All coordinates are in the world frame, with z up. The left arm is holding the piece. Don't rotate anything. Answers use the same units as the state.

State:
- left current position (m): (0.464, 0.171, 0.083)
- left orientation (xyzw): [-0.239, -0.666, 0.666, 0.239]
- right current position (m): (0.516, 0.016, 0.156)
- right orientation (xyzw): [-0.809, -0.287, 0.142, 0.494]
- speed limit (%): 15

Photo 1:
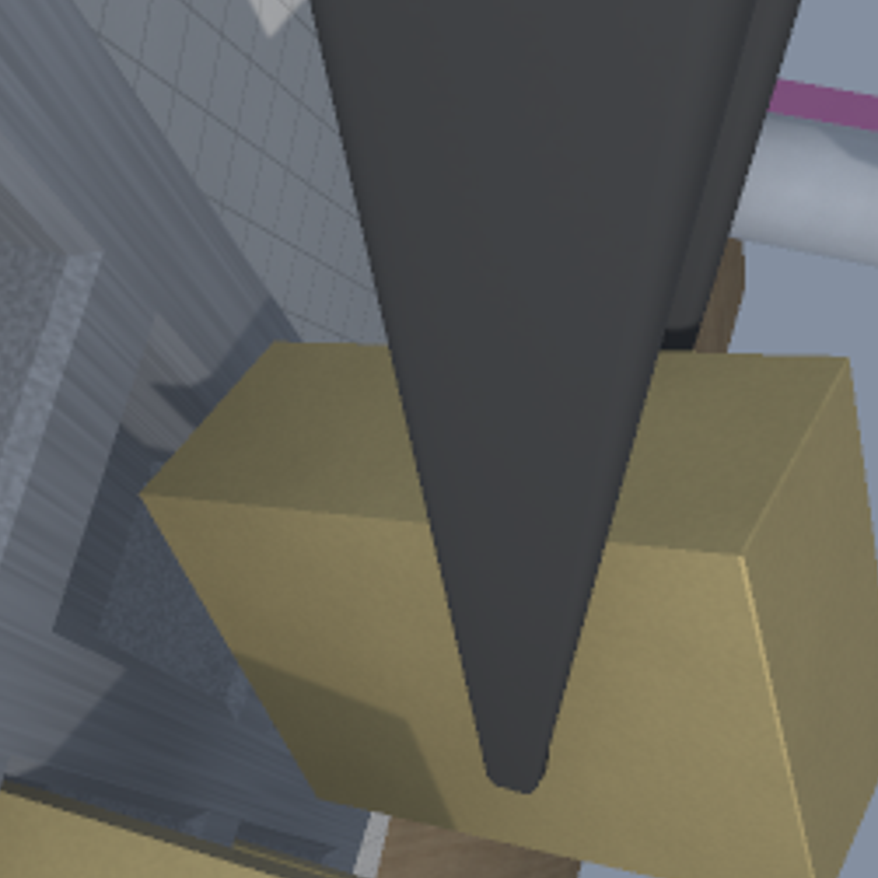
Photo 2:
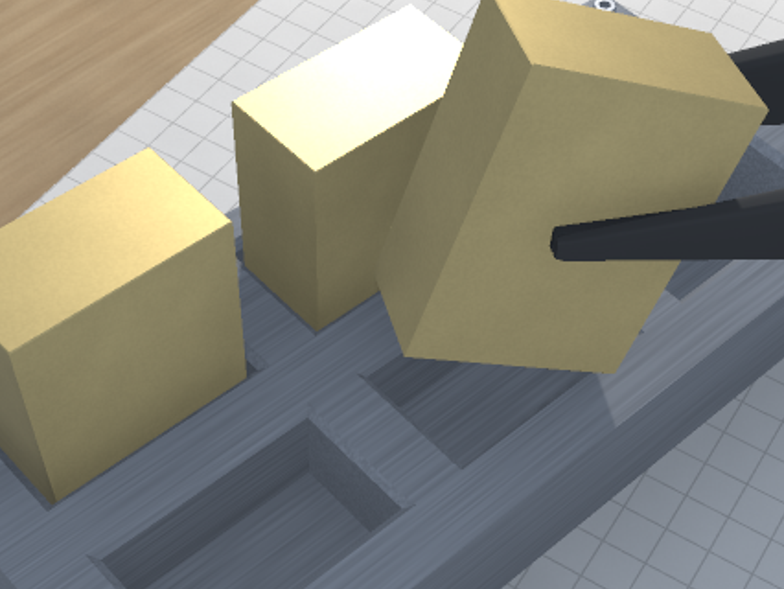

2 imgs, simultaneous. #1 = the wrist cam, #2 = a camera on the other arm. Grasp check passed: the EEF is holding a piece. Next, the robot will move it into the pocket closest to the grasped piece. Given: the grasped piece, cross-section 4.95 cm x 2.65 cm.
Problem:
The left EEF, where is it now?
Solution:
(0.464, 0.171, 0.083)
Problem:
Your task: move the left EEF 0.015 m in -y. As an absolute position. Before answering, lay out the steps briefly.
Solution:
Now at (0.464, 0.171, 0.083)
Move by (0.000, -0.015, 0.000)
x: 0.464 + 0.000 = 0.464
y: 0.171 - 0.015 = 0.156
z: 0.083 + 0.000 = 0.083
So: (0.464, 0.156, 0.083)
